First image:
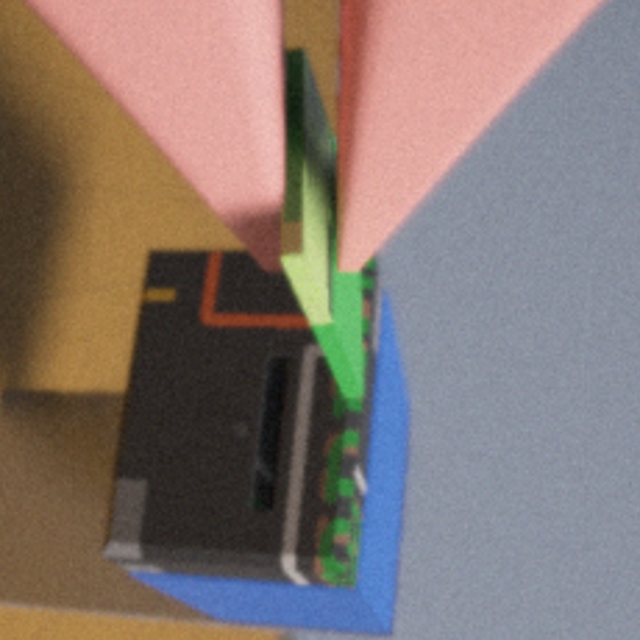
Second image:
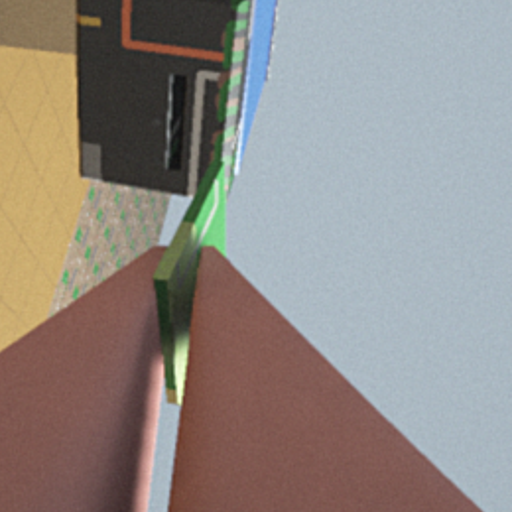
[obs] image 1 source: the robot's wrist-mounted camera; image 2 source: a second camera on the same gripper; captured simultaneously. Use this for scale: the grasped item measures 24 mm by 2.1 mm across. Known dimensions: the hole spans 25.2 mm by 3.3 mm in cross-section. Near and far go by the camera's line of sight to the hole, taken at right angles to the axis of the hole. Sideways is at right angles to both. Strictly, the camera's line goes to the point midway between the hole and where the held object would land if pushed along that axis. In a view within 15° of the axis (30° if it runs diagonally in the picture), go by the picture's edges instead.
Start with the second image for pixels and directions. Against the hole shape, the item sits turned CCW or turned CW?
CCW
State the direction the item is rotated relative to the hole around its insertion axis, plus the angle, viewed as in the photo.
counterclockwise, 7°
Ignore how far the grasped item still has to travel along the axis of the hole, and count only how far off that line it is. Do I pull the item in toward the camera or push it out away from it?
Push it out away from the camera, 9 mm.
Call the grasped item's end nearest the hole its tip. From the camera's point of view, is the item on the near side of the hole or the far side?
The near side.
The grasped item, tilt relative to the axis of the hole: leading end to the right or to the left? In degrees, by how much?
right, 4°
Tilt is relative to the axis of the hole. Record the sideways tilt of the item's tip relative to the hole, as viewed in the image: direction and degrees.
Right, 4°
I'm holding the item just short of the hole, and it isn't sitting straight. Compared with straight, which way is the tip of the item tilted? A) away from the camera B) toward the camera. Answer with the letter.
A
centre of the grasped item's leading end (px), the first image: (352, 303)
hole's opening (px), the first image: (270, 430)
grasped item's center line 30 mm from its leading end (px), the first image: (298, 156)
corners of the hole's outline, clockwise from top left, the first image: (268, 354), (289, 355), (272, 510), (250, 509)
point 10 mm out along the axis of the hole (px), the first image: (257, 410)
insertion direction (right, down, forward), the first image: [0.15, 0.17, 0.97]
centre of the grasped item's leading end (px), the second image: (219, 221)
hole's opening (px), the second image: (176, 124)
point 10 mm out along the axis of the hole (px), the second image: (165, 145)
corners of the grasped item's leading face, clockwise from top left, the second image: (212, 160), (224, 161), (226, 276), (215, 275)
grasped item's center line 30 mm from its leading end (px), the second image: (171, 338)
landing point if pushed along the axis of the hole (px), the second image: (250, 120)
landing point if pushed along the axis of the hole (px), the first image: (382, 410)
